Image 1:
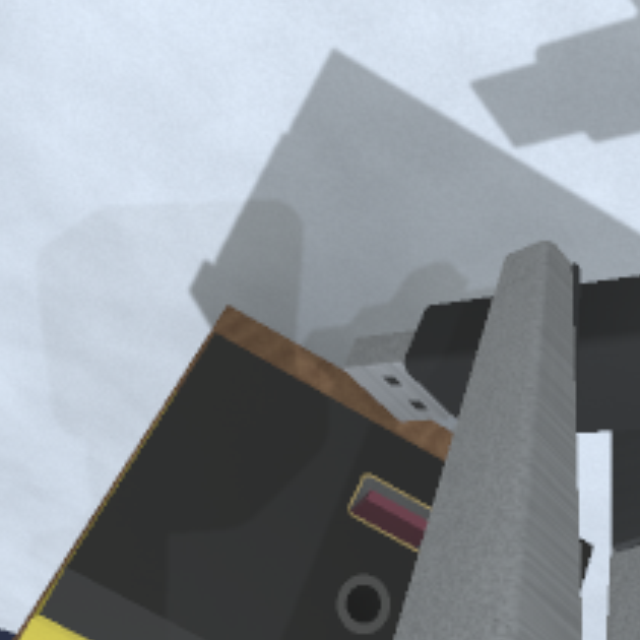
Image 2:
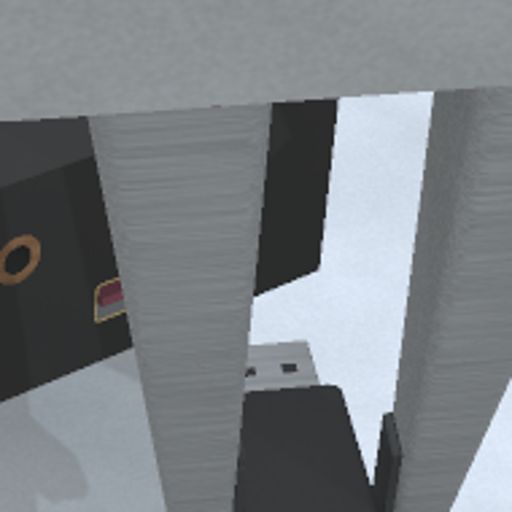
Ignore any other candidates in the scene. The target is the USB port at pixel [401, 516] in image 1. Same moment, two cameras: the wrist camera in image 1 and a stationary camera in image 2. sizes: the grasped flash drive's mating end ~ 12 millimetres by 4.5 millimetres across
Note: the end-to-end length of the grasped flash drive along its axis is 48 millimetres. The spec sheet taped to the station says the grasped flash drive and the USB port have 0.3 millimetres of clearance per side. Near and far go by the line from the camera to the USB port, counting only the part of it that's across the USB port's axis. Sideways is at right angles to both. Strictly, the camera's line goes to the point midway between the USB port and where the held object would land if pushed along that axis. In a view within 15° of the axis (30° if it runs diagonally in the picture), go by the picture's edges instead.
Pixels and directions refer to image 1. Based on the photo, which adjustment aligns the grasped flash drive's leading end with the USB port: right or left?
right

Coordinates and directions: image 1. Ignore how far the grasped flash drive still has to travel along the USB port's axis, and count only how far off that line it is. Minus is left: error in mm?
-8.5 mm

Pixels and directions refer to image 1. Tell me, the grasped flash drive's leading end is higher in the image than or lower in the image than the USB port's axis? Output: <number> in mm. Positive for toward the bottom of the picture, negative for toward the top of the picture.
-11.7

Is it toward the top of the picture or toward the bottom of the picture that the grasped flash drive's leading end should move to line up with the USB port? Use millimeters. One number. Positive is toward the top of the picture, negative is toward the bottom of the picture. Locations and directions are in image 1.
-11.7

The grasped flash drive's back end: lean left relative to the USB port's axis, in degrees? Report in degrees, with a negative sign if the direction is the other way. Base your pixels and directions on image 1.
-28

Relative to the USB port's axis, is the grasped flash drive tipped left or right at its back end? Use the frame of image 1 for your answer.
right

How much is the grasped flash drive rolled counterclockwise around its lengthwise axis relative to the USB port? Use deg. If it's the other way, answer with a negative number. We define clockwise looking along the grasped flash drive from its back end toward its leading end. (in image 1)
4

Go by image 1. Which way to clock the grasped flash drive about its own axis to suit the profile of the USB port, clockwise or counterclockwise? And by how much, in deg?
clockwise, 4 degrees

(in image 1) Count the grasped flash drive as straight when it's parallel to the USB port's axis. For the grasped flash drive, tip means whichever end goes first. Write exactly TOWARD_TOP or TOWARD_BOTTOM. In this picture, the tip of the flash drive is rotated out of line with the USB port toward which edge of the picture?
TOWARD_TOP

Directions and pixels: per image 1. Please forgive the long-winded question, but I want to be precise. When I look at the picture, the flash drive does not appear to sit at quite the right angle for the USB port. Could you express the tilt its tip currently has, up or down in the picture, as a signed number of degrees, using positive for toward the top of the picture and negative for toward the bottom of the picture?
+10°
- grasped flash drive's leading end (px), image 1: (378, 380)
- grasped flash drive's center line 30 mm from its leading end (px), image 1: (577, 360)
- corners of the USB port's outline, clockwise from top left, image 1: (366, 474), (451, 522), (436, 560), (348, 511)
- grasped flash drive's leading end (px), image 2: (261, 357)
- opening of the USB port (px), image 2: (137, 288)
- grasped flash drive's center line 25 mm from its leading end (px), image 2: (294, 485)
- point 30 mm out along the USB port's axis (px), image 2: (288, 414)
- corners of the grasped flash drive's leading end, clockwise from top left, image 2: (215, 347), (307, 339), (306, 367), (215, 375)
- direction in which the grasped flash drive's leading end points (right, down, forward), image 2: [-0.16, -0.40, 0.90]
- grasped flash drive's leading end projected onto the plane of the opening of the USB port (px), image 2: (205, 311)
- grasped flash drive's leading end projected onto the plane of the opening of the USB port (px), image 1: (347, 414)

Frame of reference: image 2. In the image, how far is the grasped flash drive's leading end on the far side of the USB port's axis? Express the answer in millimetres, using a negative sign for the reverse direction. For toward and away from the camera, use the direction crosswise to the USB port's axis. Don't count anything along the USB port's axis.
14.1
